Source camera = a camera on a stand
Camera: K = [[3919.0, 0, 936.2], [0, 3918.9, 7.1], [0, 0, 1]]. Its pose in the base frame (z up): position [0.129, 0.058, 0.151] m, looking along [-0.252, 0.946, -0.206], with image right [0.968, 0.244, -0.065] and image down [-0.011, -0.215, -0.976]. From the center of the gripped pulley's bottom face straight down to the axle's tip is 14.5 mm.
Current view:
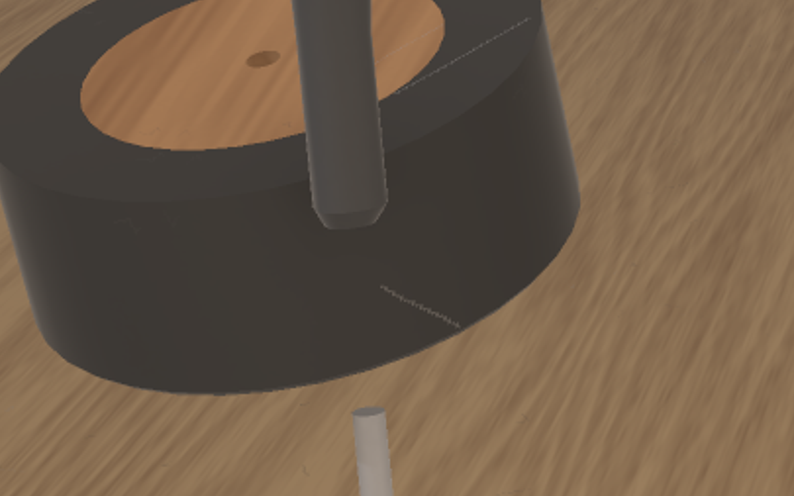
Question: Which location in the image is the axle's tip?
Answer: (368, 411)

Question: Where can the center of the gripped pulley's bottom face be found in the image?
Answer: (309, 248)

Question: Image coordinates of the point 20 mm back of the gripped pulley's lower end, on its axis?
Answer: (266, 73)

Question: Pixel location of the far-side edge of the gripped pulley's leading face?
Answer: (291, 128)

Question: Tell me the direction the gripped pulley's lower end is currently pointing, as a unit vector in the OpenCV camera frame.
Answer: [0.14, 0.89, 0.44]

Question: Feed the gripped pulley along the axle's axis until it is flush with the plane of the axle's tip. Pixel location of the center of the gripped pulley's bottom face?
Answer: (323, 386)

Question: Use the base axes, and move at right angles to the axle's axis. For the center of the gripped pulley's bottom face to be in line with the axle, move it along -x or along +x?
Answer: +x

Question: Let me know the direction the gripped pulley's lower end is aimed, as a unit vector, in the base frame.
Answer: [0.01, 0.26, -0.97]

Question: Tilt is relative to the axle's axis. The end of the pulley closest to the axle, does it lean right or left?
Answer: It leans right.

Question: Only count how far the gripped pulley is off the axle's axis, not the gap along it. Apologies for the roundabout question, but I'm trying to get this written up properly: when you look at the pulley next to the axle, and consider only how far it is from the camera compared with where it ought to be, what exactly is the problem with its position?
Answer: It's too far from the camera

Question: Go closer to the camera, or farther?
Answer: Closer.

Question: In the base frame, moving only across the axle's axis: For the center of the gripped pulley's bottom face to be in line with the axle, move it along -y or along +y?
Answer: -y

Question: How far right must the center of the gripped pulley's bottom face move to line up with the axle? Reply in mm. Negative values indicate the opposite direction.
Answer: 4.2

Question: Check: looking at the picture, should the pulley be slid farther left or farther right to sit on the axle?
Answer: Farther right

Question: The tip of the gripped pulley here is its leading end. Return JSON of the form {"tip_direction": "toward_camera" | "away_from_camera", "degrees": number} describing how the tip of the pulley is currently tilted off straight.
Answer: {"tip_direction": "away_from_camera", "degrees": 14}

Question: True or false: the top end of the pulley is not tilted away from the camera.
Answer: True

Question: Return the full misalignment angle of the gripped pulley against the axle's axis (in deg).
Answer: 15°
